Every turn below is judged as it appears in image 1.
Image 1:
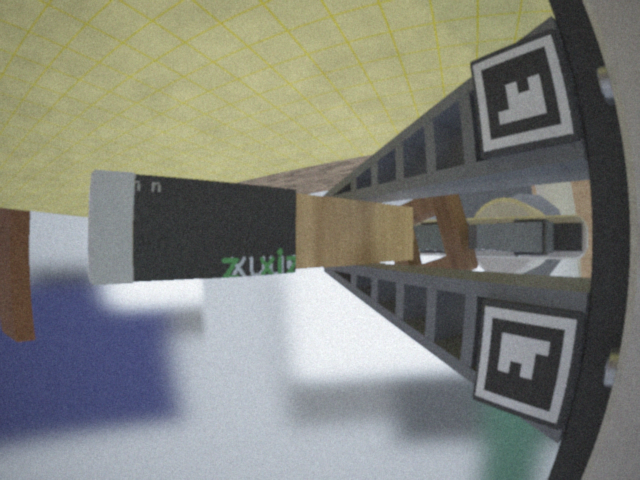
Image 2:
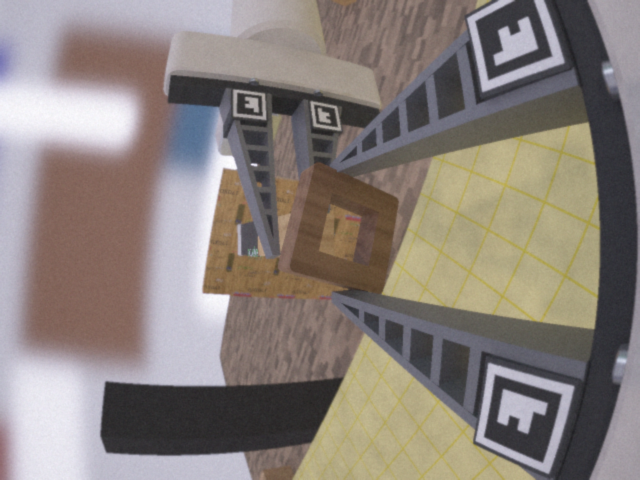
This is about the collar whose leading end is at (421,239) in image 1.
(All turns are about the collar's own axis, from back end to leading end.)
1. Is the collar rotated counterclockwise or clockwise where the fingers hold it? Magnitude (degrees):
Counterclockwise, 17°
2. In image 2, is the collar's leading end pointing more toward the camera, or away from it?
Away
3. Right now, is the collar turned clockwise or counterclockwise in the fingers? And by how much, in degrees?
Counterclockwise, 17°
